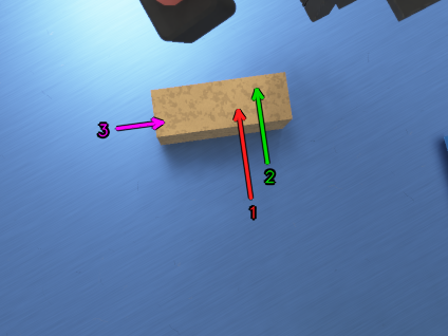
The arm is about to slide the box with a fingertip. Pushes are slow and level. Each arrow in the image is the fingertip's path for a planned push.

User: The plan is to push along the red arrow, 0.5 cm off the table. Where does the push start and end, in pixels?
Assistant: From [250, 198] to [238, 110]

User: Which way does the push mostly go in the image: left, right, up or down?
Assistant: up

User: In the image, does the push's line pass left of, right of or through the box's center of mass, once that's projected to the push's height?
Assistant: Right of it

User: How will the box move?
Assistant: It slides, and turns counterclockwise by about 35° (seen from above).
